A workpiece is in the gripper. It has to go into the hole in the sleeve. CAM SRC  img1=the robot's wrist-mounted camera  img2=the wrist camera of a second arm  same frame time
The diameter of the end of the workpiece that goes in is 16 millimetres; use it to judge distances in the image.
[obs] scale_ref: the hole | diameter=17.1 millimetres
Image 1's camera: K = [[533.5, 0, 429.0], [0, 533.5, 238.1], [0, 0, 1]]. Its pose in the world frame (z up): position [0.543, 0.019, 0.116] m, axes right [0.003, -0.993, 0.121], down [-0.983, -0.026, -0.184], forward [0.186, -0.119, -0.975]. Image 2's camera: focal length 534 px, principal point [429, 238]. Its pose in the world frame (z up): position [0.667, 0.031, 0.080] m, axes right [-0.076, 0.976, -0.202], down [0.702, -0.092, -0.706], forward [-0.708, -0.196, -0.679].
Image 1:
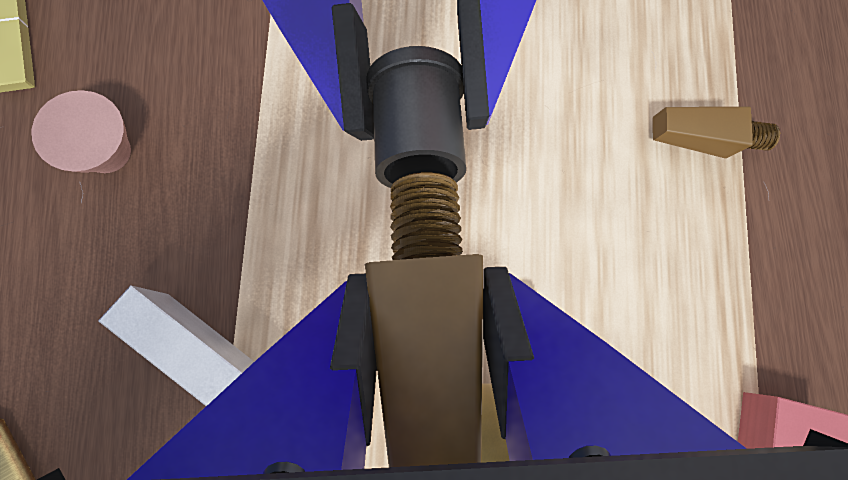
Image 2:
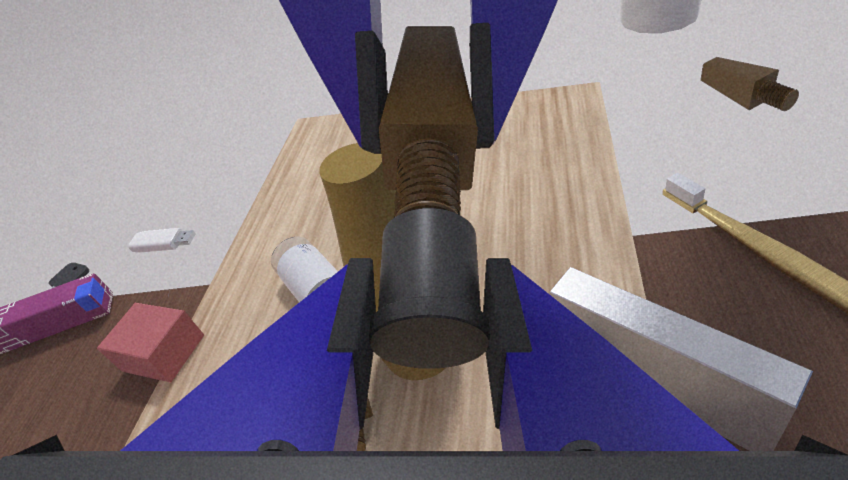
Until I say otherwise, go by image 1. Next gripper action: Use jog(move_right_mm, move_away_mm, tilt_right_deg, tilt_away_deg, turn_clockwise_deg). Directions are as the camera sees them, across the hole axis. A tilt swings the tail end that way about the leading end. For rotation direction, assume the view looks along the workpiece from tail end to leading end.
jog(-0.5, 0.0, 1, 0, 0)
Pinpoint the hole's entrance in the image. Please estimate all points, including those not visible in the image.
[420, 172]
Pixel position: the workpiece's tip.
[423, 187]
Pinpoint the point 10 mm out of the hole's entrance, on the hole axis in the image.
[423, 212]
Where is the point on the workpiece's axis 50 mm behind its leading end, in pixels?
[435, 416]
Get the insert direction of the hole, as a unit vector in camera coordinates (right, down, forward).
[-0.06, -0.94, 0.34]
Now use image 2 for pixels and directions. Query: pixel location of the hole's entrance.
[429, 238]
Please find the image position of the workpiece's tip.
[427, 225]
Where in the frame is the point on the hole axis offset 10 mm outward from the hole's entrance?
[429, 204]
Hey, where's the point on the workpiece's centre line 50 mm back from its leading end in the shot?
[429, 86]
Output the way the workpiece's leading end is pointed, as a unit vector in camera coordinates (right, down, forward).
[-0.01, 0.81, -0.59]
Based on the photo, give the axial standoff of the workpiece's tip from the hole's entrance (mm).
3.7 mm
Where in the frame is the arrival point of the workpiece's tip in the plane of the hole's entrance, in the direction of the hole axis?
[427, 238]
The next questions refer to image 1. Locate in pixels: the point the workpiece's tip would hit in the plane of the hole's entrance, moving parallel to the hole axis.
[423, 172]
